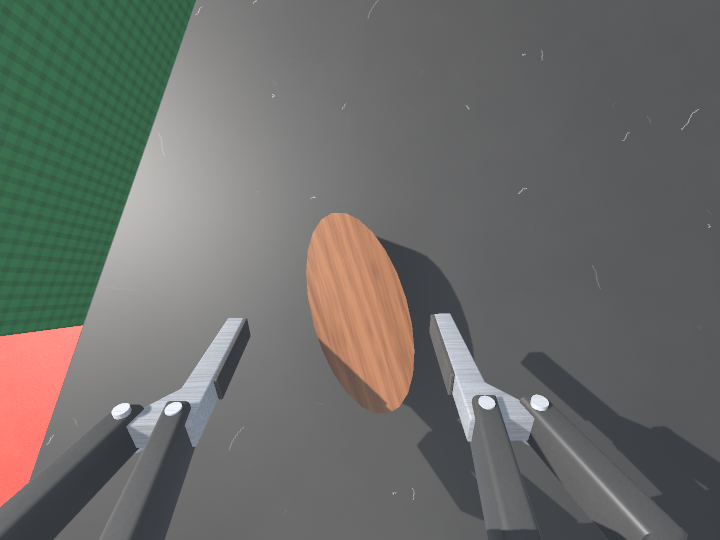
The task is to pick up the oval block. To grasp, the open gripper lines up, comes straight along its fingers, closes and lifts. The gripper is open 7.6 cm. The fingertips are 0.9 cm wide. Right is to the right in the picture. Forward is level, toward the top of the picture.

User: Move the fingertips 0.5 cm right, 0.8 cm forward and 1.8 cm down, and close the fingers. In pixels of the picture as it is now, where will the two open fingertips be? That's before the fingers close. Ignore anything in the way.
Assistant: (272, 306) and (432, 302)

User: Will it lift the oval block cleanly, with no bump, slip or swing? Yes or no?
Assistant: No
